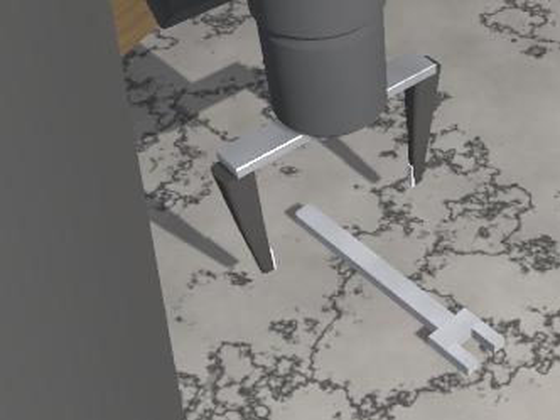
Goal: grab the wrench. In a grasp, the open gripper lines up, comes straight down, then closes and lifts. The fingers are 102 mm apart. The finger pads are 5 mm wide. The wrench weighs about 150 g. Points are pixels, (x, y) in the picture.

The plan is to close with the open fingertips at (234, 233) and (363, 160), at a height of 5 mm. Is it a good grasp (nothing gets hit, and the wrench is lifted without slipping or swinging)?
No.
